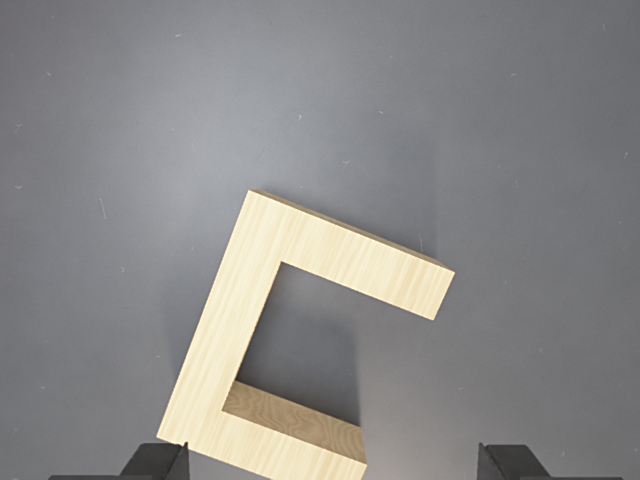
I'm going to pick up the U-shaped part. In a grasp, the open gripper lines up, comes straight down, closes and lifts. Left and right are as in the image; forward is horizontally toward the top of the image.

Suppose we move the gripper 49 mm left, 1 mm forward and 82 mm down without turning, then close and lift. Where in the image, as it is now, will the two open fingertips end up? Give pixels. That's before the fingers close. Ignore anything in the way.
(140, 347) and (306, 347)

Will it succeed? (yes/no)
yes
